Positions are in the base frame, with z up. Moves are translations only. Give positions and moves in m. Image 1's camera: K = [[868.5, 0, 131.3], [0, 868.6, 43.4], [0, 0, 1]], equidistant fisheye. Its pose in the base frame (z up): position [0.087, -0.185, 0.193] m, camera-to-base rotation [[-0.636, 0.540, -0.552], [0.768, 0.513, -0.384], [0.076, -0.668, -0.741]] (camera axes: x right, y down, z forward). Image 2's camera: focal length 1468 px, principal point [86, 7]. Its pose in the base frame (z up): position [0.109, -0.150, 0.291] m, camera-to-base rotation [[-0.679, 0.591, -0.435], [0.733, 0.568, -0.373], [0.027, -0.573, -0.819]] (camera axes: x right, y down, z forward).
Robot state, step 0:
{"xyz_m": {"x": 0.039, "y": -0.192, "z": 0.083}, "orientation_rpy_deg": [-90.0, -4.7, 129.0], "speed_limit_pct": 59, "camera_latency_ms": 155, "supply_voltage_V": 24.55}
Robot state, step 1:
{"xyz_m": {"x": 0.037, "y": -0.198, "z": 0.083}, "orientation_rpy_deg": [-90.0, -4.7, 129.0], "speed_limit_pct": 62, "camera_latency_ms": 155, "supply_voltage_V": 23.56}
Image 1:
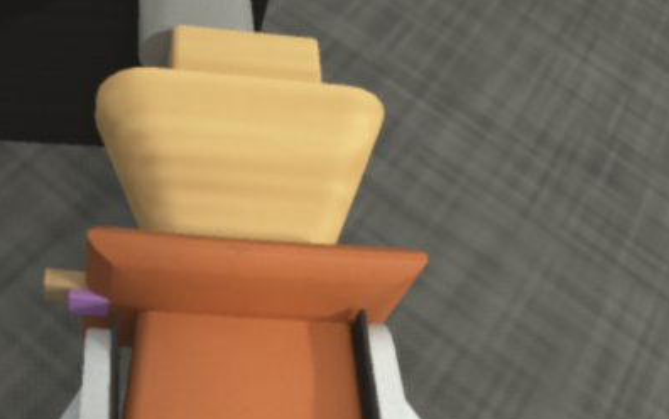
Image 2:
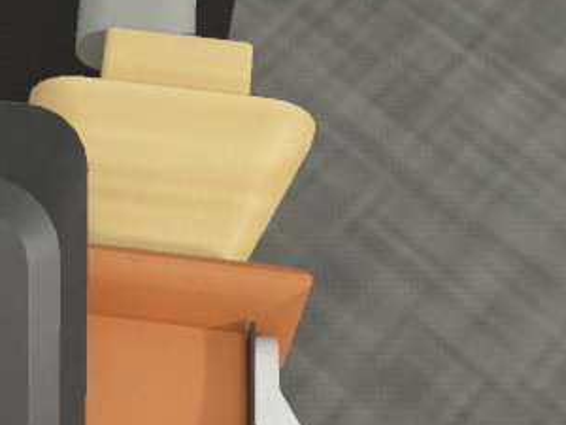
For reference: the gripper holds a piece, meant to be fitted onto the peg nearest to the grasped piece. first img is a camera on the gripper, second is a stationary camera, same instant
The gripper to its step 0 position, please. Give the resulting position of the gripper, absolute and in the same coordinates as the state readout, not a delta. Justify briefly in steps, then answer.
Now at {"x": 0.037, "y": -0.198, "z": 0.083}
Move by {"x": 0.002, "y": 0.006, "z": 0.000}
x: 0.037 + 0.002 = 0.039
y: -0.198 + 0.006 = -0.192
z: 0.083 + 0.000 = 0.083
So: {"x": 0.039, "y": -0.192, "z": 0.083}
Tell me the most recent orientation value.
[-90.0, -4.7, 129.0]
